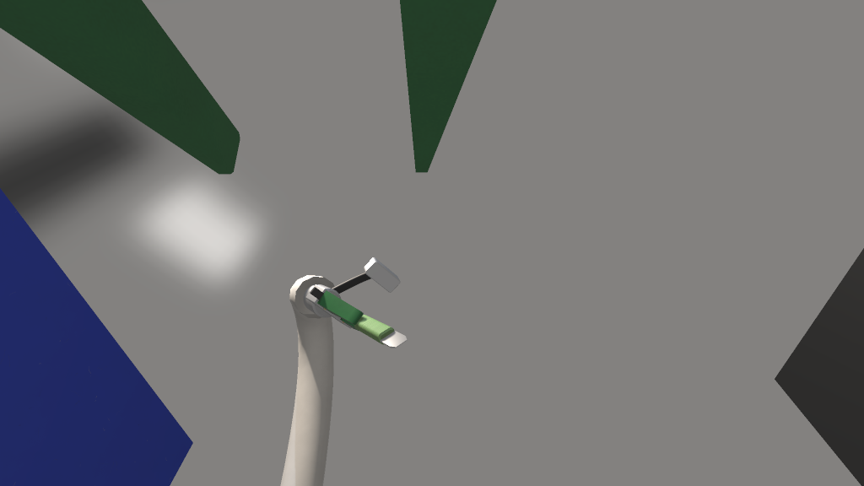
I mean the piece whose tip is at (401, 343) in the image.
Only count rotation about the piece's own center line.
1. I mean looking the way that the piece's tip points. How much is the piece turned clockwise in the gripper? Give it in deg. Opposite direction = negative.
-27
